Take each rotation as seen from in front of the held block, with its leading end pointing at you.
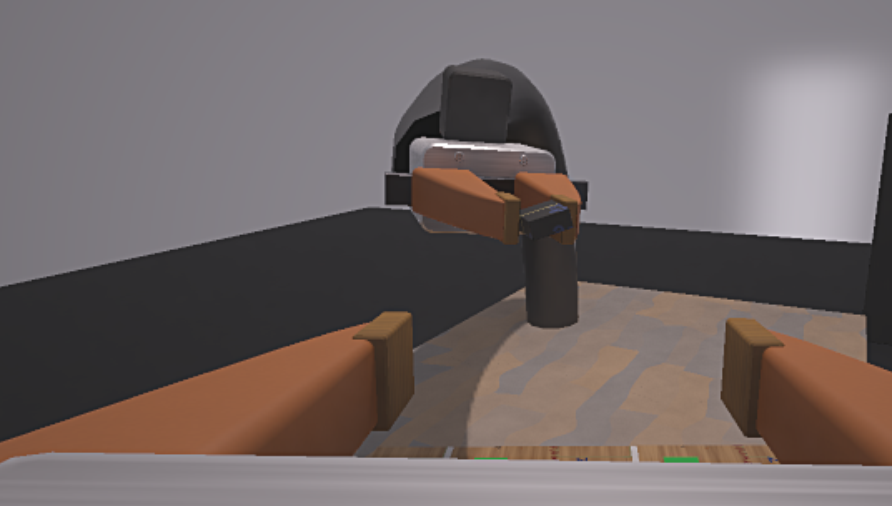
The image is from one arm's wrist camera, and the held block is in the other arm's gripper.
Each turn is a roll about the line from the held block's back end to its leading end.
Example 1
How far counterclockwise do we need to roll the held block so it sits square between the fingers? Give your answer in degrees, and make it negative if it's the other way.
-19
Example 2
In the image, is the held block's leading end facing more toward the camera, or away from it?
Toward
